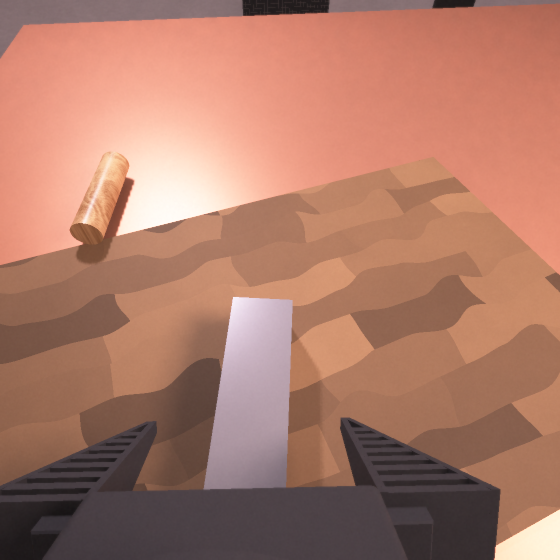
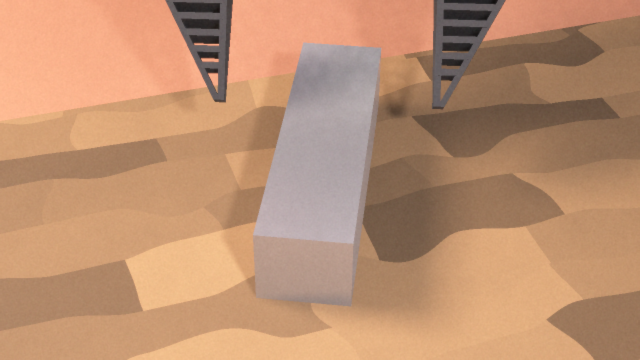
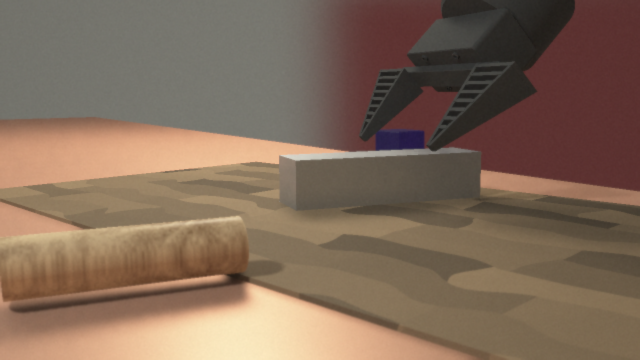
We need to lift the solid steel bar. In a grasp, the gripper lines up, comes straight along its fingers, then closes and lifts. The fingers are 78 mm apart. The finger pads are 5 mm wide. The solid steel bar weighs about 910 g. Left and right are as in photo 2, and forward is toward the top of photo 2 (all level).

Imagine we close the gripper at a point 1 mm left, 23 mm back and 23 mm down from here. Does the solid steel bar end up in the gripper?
Yes
